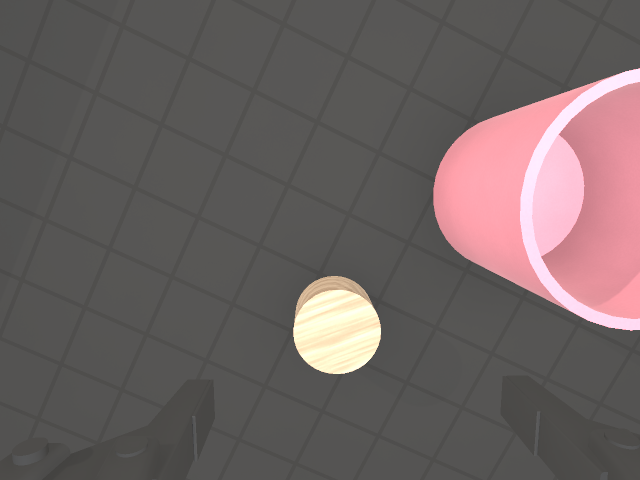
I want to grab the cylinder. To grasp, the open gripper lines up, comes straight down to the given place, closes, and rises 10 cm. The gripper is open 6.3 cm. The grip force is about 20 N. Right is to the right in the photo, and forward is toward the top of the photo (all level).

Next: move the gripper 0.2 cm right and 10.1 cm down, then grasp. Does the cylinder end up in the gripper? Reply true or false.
false

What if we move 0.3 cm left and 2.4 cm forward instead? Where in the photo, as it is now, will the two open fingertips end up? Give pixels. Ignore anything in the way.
[197, 291] and [495, 288]

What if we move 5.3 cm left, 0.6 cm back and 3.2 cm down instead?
[55, 364] and [272, 362]
